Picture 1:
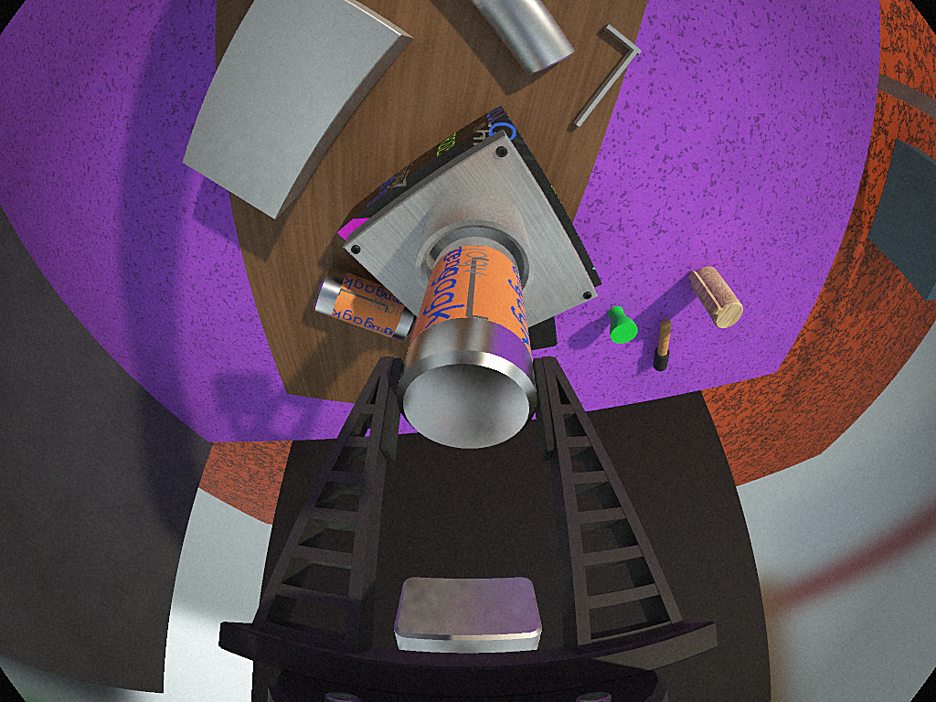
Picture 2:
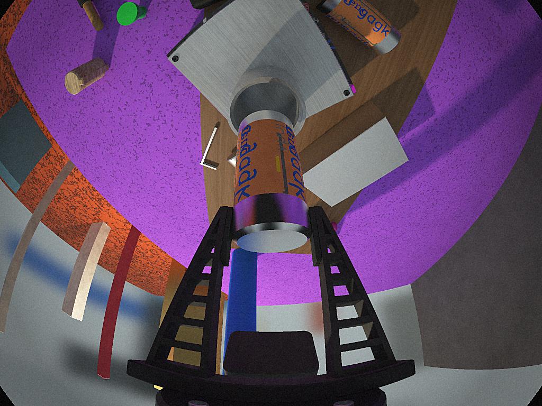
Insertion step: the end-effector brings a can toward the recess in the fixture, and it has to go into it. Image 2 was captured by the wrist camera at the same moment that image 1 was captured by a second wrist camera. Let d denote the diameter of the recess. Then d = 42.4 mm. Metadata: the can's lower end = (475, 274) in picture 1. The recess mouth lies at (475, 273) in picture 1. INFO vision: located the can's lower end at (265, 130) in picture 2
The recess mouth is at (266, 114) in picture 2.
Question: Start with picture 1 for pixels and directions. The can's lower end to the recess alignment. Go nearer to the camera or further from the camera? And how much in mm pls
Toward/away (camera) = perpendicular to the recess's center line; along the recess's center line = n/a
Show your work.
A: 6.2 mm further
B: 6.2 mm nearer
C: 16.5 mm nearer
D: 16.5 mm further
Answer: Picture 1: leading end at (475, 274), recess at (475, 273)
Picture 2: leading end at (265, 130), recess at (266, 114)
Let g be the gap along the axis, d the offset away from picture 1's camera, and s the offset to the right in picture 1
s ≈ 0.3 mm
In picture 1 it looks 0.7 mm out along the axis: 0.58 g + 0.81 d = 0.7
In picture 2 it looks 9.9 mm out along the axis: 0.43 g - 0.9 d + 0.08 s = 9.9
Solving: g = 9.9 mm, d = -6.2 mm
=> A
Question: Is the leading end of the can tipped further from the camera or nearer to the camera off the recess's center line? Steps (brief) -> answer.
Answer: If it were straight, the can would be seen about 36° from end-on
It's seen about 26° from end-on
Its back end leans 36 - 26 = 10° nearer to the camera, so its leading end points further from the camera
=> further
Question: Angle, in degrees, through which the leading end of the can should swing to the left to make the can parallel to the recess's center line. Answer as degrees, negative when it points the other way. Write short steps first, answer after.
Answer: Leading end at (475, 274)
50 mm back along its center line: (469, 355)
If it were straight, that would be at (478, 375)
The difference has a component of 8.0 px to the left
At about 3.52 px/mm, that's 8.0 / 3.52 = 2.3 mm
Its back end leans asin(2.3 / 50) = 3° that way, so its leading end points to the right
=> 3
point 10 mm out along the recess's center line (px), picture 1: (475, 287)
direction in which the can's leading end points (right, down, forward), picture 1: [0.05, -0.62, 0.78]
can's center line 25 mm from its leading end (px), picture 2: (267, 160)
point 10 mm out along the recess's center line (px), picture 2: (265, 121)
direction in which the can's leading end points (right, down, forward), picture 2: [-0.05, -0.87, 0.50]
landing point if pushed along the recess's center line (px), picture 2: (266, 123)
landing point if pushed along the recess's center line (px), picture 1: (475, 260)
